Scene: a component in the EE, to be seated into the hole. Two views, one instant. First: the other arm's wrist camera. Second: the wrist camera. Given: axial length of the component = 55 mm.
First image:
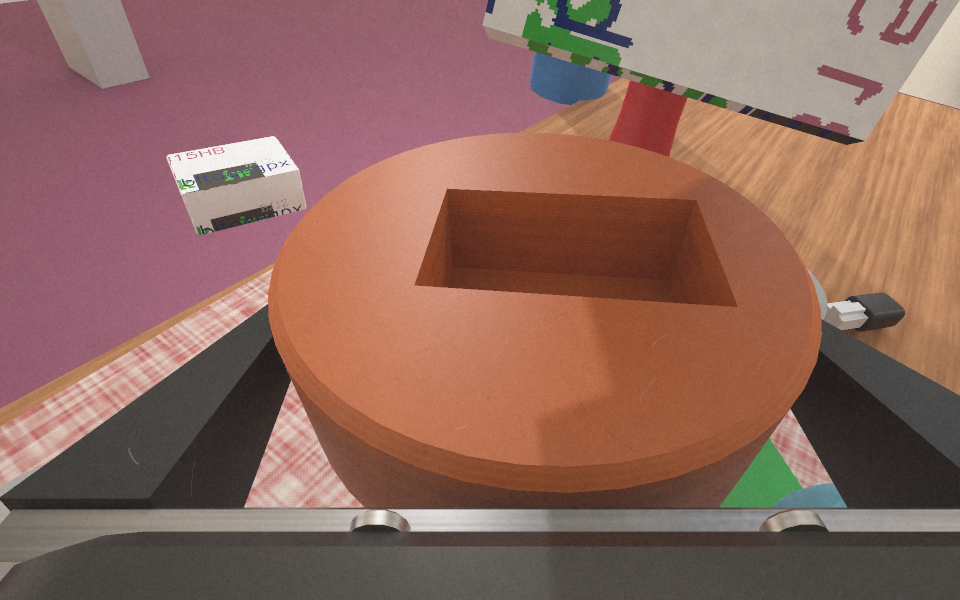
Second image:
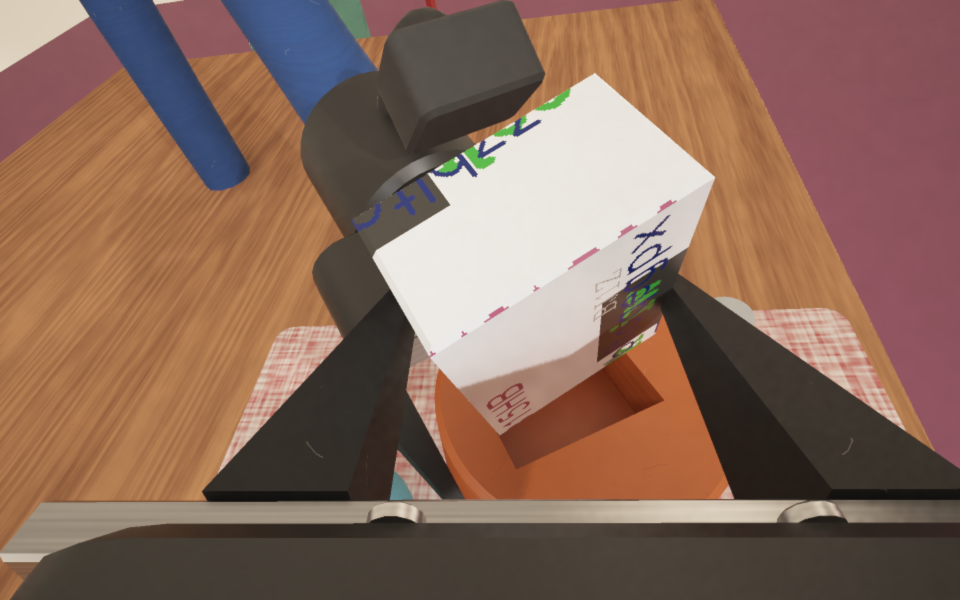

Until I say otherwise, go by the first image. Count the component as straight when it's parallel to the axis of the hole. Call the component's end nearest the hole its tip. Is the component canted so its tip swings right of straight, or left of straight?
Left

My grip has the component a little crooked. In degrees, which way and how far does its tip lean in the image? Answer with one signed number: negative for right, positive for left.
13°

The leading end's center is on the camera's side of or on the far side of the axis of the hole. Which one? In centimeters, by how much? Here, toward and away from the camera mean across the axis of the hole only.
0.01 cm to the camera's side

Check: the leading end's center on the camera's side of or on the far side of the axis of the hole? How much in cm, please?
0.01 cm to the camera's side

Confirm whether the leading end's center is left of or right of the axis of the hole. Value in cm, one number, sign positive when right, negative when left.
+0.65

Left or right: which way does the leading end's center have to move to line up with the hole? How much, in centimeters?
0.65 cm left

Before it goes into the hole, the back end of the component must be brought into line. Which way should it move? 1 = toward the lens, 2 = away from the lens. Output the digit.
1

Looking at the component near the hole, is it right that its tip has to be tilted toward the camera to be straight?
No

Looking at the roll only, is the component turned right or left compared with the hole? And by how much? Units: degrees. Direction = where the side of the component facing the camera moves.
5° right

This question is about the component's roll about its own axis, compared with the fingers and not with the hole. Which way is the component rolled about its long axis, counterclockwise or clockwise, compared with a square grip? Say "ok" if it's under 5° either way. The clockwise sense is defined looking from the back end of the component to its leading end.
counterclockwise
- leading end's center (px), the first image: (646, 78)
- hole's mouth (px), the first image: (569, 238)
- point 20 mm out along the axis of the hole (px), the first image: (586, 108)
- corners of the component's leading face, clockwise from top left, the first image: (489, 26), (750, 105), (846, 145), (489, 38)
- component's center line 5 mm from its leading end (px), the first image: (665, 31)
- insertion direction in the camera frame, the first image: [0.02, 0.74, 0.68]
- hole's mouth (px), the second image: (565, 391)
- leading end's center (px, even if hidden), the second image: (547, 342)
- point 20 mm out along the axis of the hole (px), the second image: (572, 346)
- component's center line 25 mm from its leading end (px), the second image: (539, 295)
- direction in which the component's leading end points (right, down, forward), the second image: [0.19, 0.42, 0.89]
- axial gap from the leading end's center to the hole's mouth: 2.41 cm
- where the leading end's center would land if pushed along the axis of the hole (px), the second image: (542, 397)
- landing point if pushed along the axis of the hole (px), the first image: (612, 244)
